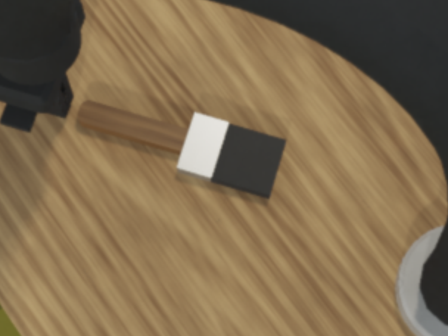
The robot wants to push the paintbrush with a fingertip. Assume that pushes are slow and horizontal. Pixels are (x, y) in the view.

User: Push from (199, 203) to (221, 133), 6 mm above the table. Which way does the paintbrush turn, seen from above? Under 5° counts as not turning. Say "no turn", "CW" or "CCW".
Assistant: CCW
